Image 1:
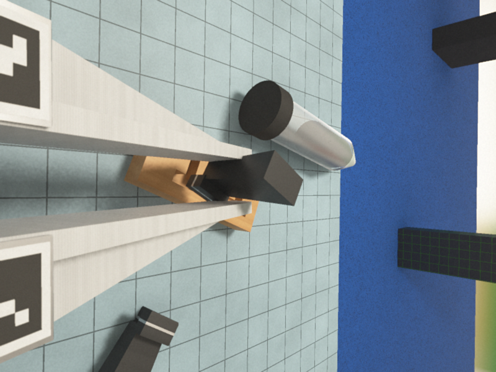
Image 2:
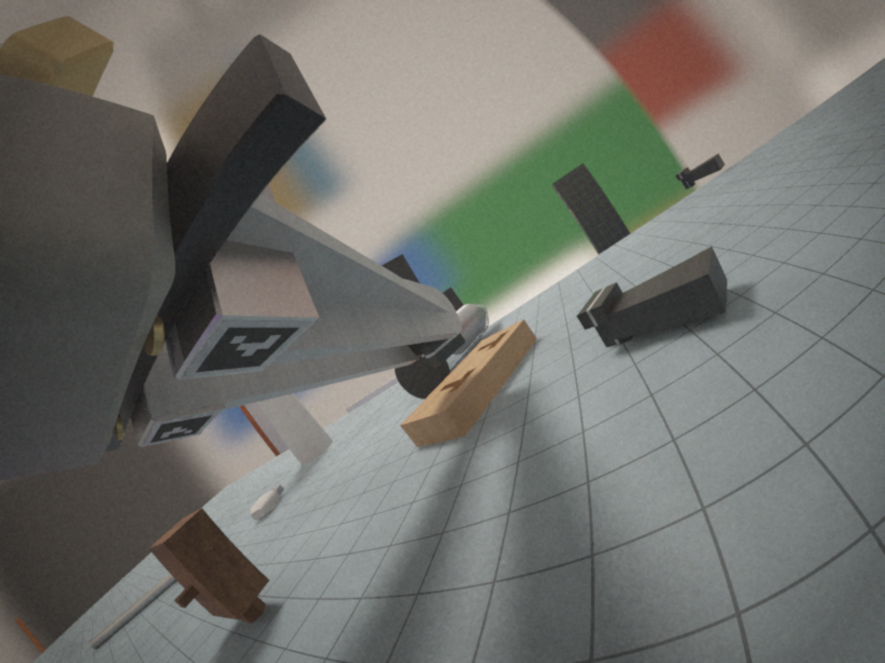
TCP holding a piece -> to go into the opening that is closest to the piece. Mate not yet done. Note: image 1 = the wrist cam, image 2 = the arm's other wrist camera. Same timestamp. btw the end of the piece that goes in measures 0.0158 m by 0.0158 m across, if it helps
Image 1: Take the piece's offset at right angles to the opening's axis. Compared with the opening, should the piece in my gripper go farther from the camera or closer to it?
It should go farther from the camera.
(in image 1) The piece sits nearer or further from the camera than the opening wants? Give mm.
Nearer, 1.7 mm.
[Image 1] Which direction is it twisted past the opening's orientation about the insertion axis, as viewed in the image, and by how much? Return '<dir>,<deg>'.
clockwise,8
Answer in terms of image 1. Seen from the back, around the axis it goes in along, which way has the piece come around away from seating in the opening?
Clockwise
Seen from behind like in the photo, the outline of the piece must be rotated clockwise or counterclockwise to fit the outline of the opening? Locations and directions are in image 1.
counterclockwise
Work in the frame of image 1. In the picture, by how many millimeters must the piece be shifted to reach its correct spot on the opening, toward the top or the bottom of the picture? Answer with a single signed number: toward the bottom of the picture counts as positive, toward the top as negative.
-3.5 mm
